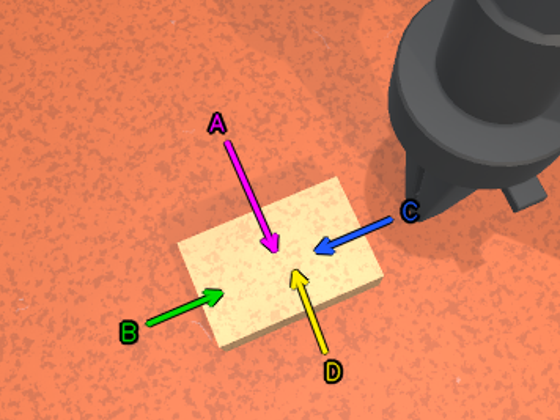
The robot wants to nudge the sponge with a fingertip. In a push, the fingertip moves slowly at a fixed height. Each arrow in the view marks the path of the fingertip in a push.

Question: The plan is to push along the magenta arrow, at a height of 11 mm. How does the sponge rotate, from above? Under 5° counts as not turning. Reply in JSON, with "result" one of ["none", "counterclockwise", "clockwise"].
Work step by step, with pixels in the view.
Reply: The push goes from [227, 142] to [274, 249].
In the view, it goes mostly down.
The center of mass is at [281, 264].
The push's line passes through the center of mass.
Pushing down, through the center of mass, slides it with almost no turn.
Answer: {"result": "none"}
